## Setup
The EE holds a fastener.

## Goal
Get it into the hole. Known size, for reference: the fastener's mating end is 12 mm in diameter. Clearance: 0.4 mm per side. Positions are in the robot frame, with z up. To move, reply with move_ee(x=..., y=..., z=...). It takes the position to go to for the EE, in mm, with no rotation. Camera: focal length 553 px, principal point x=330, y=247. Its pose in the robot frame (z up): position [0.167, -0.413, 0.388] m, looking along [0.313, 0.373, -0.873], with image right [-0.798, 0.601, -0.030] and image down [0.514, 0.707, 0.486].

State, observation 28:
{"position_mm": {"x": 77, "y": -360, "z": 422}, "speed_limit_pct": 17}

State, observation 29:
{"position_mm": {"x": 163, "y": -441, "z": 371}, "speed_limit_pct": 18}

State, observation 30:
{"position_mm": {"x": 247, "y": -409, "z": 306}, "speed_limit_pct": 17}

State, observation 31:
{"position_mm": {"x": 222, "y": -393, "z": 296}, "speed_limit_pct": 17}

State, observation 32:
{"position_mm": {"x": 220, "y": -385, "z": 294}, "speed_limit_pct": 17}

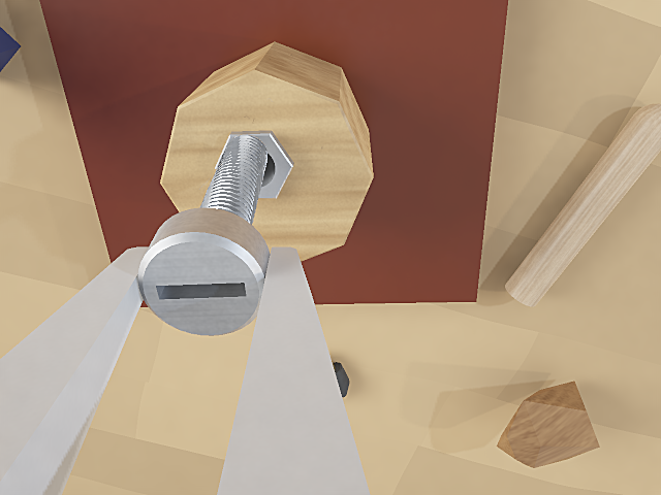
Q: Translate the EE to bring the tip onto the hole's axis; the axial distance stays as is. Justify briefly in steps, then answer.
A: Now at {"x": 220, "y": -385, "z": 294}
Move by {"x": 4, "y": 6, "z": 0}
x: 220 + 4 = 224
y: -385 + 6 = -379
z: 294 + 0 = 294
Final answer: move_ee(x=224, y=-379, z=294)
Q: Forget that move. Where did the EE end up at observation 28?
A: {"x": 77, "y": -360, "z": 422}
